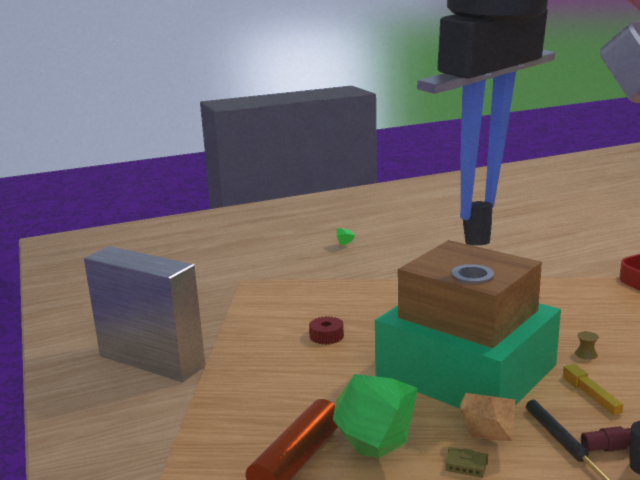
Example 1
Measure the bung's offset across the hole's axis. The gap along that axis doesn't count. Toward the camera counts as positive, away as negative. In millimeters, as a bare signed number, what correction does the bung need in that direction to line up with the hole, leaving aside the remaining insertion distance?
7

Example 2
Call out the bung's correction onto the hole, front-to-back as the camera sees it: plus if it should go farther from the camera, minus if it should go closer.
-7 mm

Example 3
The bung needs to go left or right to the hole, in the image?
Left

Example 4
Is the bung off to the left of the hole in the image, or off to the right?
It's off to the right.

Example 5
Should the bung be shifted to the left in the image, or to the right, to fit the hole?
It should be shifted to the left.

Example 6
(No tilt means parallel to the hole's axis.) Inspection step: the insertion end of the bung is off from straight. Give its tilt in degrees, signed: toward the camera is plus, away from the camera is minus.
6°

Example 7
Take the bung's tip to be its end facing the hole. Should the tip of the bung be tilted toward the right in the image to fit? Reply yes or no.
no
